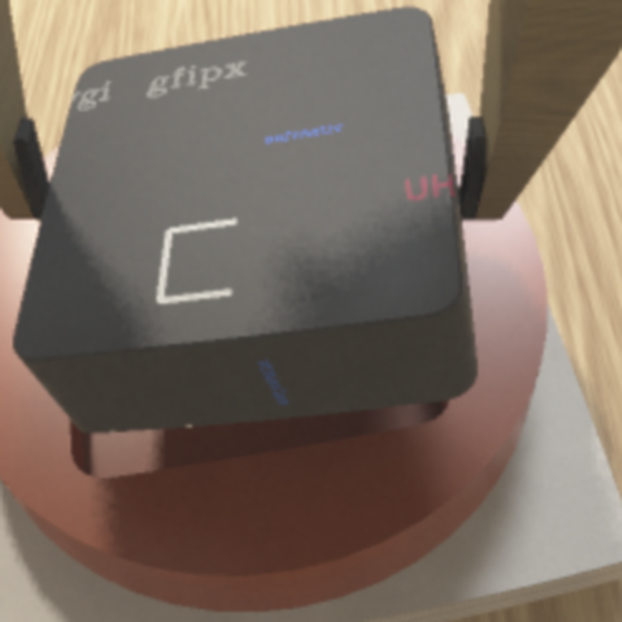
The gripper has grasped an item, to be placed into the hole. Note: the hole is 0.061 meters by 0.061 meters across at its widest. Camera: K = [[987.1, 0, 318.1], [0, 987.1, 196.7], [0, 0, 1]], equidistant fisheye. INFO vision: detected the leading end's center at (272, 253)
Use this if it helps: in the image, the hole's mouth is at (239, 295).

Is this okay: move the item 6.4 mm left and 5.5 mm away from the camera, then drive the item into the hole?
No. Swing the item's upper end 10° right and 2° towards the camera, pivoting on its leading end. Twist it 11° counterclockwise, as seen from its upper end. Then make that move, and push it straight in.

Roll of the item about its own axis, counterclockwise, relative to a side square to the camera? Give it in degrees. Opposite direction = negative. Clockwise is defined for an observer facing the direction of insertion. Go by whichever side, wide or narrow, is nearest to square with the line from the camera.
-20

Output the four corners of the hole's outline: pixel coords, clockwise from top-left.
(63, 194), (374, 143), (457, 416), (72, 482)

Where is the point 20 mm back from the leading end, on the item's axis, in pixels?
(235, 165)

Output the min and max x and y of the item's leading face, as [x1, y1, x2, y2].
[68, 94, 481, 437]

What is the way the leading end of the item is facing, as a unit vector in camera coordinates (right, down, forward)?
[0.22, 0.65, 0.73]

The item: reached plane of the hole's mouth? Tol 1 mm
no

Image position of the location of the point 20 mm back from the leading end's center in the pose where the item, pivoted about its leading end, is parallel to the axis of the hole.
(260, 164)

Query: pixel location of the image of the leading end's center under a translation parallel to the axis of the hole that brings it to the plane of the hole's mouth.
(280, 316)
